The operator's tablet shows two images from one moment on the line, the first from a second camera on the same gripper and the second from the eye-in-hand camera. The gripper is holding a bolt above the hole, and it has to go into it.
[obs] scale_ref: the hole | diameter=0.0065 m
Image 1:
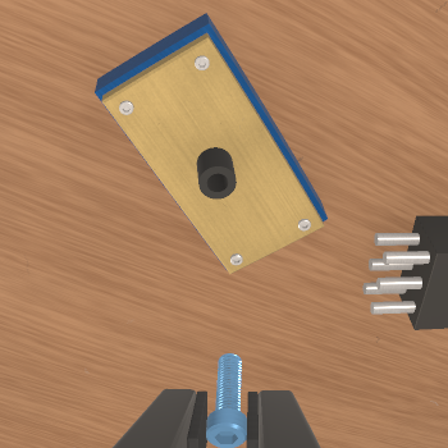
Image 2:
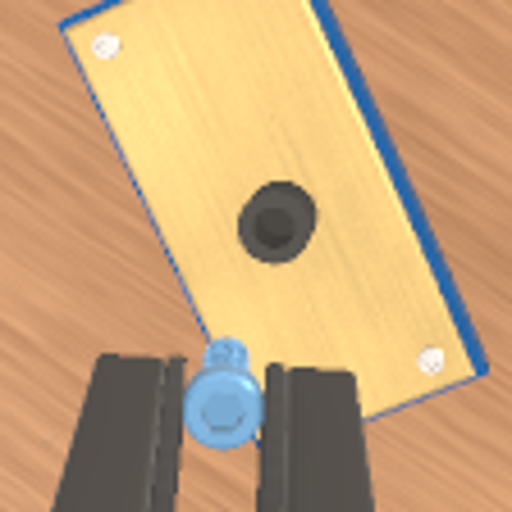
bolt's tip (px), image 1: (230, 361)
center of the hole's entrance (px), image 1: (217, 183)
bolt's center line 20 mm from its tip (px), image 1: (226, 436)
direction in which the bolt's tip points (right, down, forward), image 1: [0.09, -0.53, 0.84]
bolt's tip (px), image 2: (226, 358)
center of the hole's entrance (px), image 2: (274, 227)
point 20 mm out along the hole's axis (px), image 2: (259, 250)
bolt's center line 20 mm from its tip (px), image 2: (222, 411)
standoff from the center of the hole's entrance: 75.7 mm
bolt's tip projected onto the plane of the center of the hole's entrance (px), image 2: (292, 239)
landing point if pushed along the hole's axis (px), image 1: (207, 179)

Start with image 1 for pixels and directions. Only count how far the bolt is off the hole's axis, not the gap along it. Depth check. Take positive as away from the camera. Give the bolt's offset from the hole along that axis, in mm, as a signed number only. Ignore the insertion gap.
-1.8

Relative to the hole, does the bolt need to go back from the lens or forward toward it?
Back from the lens, 1.8 mm.

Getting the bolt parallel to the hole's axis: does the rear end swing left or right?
right

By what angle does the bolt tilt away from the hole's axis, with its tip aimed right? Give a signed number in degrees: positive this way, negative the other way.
7
